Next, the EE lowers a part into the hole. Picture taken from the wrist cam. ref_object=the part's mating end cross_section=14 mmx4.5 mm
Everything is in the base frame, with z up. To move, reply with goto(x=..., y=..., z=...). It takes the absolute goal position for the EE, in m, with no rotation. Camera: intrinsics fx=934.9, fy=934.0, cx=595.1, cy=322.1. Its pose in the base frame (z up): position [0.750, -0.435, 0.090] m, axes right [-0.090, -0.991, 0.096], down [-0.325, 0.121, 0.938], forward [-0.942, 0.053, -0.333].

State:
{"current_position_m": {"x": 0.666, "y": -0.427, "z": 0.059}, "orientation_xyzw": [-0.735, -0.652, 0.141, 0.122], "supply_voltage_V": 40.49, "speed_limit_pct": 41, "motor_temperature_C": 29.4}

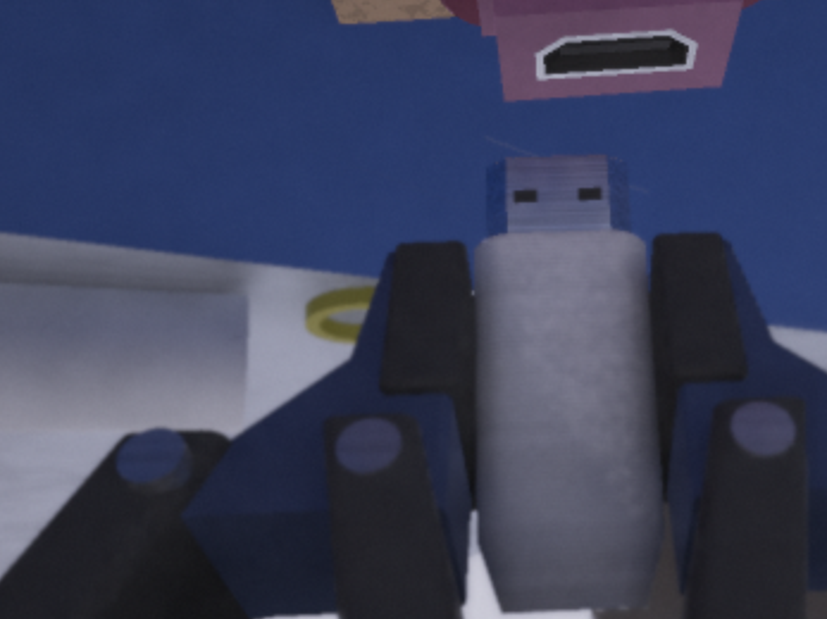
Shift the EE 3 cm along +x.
goto(x=0.696, y=-0.427, z=0.059)
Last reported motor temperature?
29.4 C
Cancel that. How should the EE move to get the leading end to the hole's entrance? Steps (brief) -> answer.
Now at {"x": 0.666, "y": -0.427, "z": 0.059}
Move by {"x": 0.002, "y": -0.007, "z": -0.011}
x: 0.666 + 0.002 = 0.668
y: -0.427 - 0.007 = -0.434
z: 0.059 - 0.011 = 0.048
=> goto(x=0.668, y=-0.434, z=0.048)
